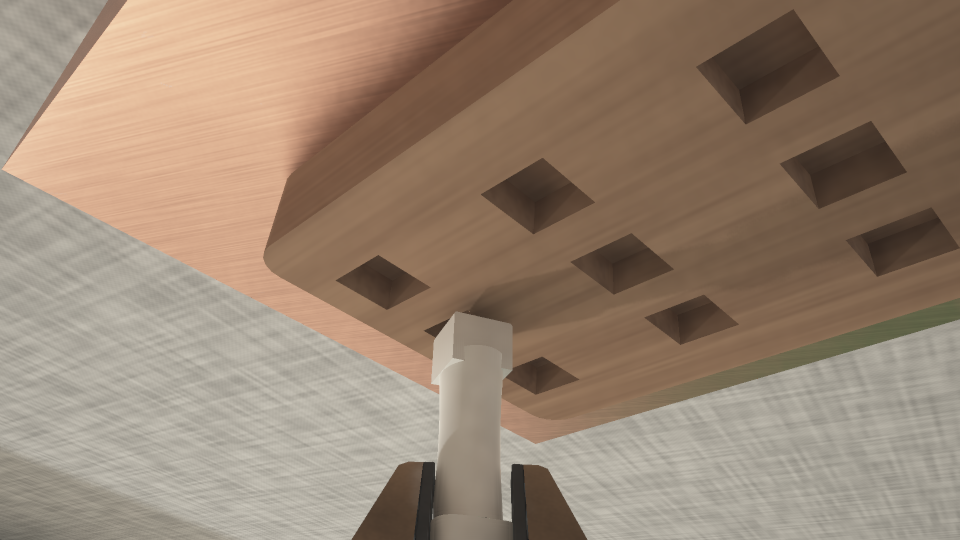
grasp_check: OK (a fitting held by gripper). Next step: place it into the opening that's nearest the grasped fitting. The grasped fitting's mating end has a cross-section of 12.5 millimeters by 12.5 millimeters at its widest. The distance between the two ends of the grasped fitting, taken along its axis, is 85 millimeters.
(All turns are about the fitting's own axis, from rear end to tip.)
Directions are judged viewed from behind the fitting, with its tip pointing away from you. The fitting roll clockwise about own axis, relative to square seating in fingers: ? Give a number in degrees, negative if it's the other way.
21

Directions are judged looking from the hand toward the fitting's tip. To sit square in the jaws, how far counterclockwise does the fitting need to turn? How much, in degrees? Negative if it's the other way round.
21

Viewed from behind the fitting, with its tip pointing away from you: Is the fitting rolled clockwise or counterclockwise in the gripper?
Clockwise

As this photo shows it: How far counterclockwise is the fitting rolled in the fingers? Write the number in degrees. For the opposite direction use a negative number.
-21
